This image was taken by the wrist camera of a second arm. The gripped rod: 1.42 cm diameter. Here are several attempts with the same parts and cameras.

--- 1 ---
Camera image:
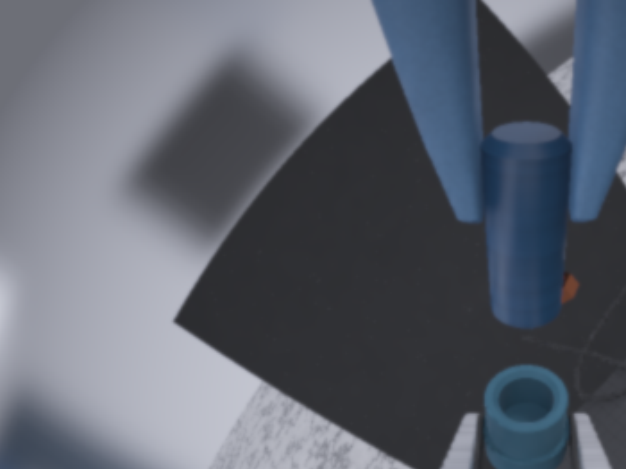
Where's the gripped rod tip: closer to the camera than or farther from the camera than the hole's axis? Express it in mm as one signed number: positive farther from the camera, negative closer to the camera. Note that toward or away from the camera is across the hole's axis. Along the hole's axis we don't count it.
0.0

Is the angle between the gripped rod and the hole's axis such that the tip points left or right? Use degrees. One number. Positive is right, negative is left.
0.0

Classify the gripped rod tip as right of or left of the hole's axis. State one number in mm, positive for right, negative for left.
0.0

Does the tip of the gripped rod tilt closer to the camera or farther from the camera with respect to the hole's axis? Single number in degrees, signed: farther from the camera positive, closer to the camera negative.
0.0
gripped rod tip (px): (526, 310)
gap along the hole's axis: 29.4 mm

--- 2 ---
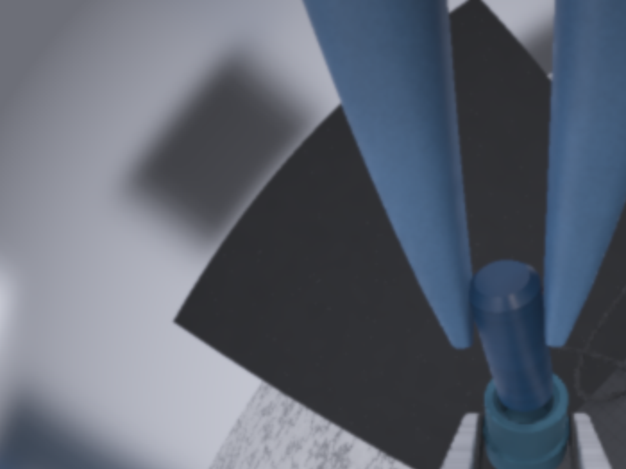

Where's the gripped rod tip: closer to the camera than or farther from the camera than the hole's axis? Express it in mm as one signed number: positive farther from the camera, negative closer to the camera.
0.0

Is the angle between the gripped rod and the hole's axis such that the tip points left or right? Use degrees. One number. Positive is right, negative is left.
6.9

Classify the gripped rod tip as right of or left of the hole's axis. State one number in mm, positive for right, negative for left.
0.1

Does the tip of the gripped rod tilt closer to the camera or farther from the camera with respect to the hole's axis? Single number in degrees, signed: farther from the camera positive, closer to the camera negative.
3.5
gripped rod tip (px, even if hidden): (526, 391)
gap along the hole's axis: 1.9 mm

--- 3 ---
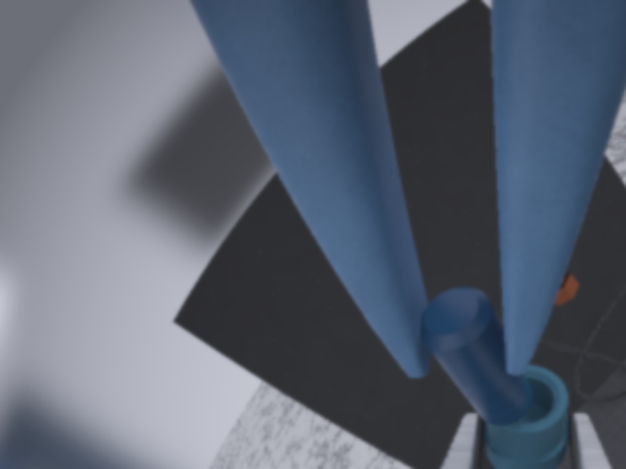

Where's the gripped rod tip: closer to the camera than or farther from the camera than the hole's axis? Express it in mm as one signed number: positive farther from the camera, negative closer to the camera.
-3.0

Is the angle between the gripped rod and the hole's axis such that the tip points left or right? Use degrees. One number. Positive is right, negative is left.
13.1

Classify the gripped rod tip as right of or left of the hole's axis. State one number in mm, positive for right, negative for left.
-5.2

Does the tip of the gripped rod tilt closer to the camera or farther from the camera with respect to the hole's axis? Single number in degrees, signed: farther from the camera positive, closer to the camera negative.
9.7
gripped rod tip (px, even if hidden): (506, 402)
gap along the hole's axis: 1.6 mm

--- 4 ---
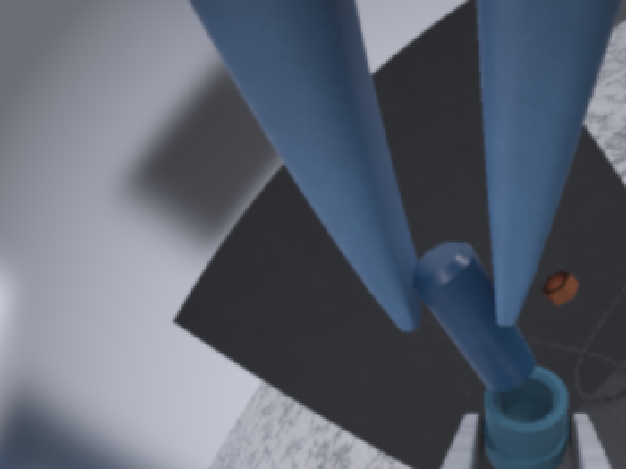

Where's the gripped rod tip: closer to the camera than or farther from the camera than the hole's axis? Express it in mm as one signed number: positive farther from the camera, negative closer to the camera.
4.1

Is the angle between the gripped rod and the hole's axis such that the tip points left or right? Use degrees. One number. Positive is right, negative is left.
21.6

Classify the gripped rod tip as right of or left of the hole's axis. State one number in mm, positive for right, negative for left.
-3.5

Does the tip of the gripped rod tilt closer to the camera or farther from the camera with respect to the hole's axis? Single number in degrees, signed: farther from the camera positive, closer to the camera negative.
-1.8
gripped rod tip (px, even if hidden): (512, 373)
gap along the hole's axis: 4.2 mm

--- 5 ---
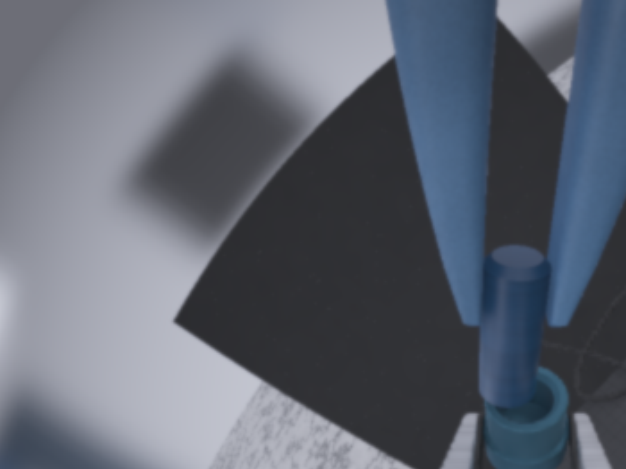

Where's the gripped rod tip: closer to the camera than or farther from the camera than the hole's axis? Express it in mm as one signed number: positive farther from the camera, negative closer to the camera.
0.3

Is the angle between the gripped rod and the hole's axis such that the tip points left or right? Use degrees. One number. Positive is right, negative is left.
-5.1

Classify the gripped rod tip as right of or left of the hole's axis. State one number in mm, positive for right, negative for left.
-4.9

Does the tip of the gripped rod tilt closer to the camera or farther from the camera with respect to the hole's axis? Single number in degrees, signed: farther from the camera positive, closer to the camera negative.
-9.2
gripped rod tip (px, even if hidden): (507, 393)
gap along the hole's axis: 1.1 mm

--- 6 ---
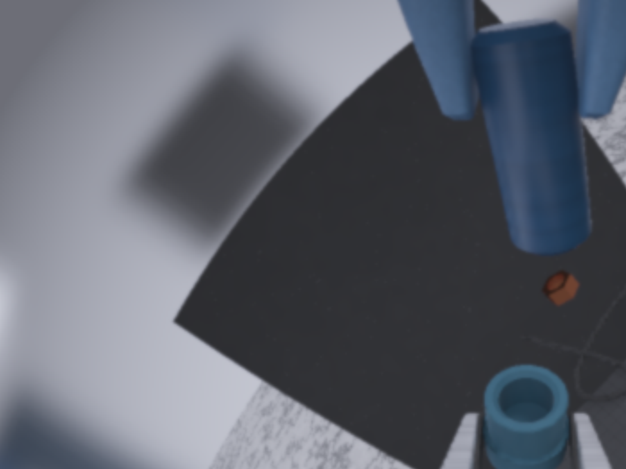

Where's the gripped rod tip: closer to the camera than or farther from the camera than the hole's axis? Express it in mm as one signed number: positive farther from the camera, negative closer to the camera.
-0.3

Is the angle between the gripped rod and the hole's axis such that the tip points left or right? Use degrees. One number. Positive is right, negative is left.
8.7

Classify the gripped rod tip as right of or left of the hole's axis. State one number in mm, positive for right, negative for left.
4.6

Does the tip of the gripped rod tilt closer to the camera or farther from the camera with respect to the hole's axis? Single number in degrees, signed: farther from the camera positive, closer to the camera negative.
0.0
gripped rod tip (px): (552, 239)
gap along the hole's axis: 47.3 mm

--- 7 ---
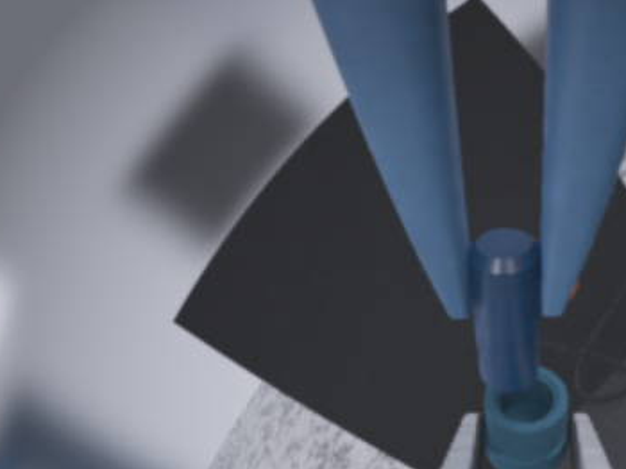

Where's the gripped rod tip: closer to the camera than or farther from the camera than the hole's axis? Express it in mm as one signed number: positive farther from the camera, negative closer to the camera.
1.5

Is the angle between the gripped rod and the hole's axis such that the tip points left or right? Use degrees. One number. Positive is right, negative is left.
0.0

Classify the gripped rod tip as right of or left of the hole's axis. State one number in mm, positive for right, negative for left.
-4.0

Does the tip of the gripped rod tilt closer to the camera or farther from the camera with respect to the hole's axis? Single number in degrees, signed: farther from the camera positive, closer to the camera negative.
0.0
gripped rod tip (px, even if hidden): (509, 374)
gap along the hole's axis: 7.0 mm

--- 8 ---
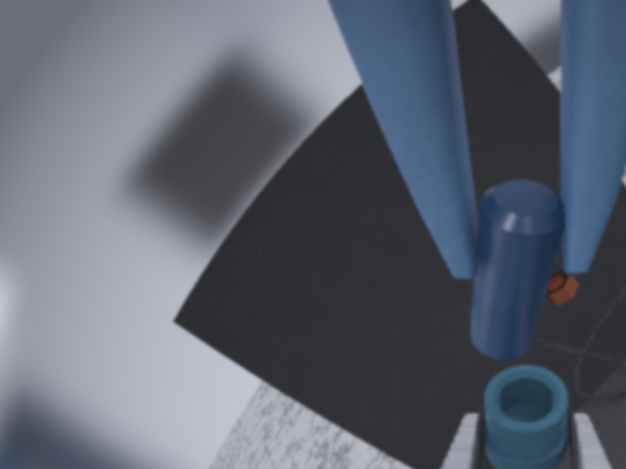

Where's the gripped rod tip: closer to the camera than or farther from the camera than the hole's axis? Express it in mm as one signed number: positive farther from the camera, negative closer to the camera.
1.4

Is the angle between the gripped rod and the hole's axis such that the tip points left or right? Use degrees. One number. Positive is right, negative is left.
-8.0

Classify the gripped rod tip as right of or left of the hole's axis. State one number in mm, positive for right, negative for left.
-5.5

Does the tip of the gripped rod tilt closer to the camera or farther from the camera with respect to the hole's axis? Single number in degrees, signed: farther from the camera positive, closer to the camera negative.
8.0
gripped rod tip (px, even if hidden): (501, 337)
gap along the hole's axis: 20.1 mm
